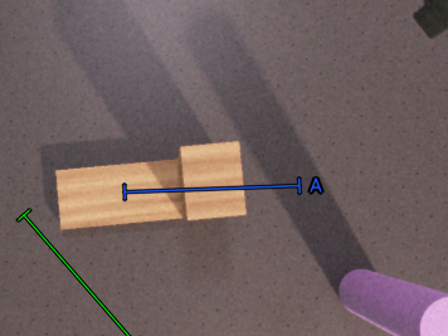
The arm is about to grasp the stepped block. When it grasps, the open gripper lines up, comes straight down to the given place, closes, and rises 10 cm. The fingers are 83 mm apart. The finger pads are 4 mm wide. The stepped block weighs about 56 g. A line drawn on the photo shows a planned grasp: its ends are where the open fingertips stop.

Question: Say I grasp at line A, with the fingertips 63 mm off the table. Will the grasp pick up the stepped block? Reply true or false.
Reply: true
